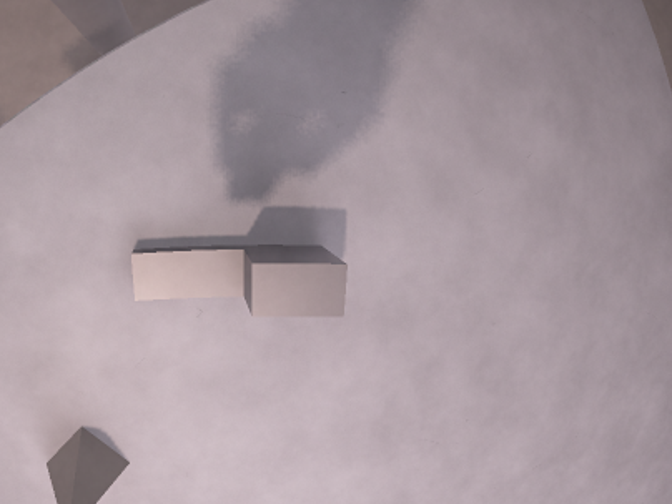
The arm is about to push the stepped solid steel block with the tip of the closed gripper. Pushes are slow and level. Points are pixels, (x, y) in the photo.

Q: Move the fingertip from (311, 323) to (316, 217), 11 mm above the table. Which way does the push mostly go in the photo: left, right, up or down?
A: up

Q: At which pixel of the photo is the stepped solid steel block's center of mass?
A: (263, 275)

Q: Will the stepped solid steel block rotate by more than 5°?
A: Yes
